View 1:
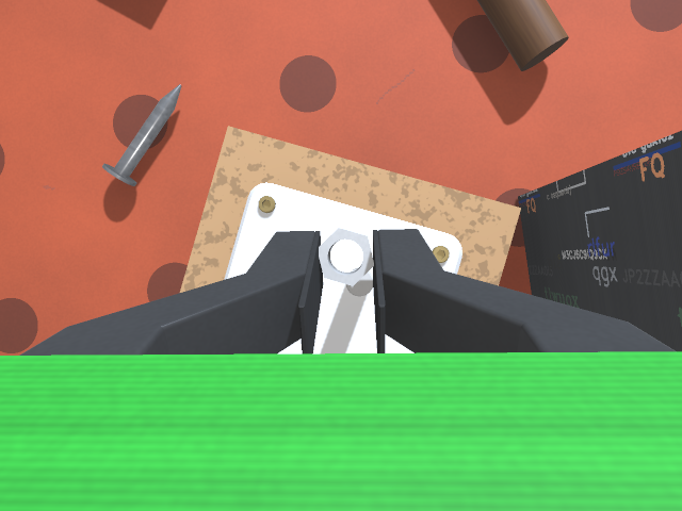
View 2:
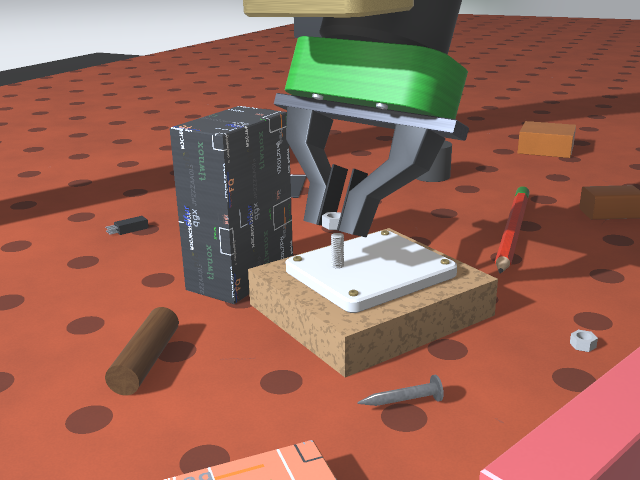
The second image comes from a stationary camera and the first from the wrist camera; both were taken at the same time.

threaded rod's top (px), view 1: (359, 282)
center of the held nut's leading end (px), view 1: (346, 255)
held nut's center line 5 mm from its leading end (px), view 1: (345, 257)
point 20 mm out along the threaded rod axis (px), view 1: (359, 289)
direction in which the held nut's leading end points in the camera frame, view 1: [0.06, -0.05, 1.00]
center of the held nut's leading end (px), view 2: (334, 226)
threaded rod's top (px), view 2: (337, 235)
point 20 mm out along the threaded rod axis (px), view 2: (337, 193)
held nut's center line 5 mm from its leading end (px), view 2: (334, 215)
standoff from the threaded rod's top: 7 mm
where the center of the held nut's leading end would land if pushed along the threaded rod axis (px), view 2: (334, 240)
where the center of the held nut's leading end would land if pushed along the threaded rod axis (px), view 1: (348, 255)
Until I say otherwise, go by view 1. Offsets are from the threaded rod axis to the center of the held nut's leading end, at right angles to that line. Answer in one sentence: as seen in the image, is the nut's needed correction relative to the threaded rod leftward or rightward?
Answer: Its needed correction is rightward.
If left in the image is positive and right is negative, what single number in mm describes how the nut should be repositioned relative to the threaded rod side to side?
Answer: -2 mm
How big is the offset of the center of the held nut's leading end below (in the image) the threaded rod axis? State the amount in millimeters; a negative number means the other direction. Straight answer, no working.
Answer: -6
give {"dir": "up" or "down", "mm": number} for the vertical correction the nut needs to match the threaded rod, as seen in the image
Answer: {"dir": "down", "mm": 6}
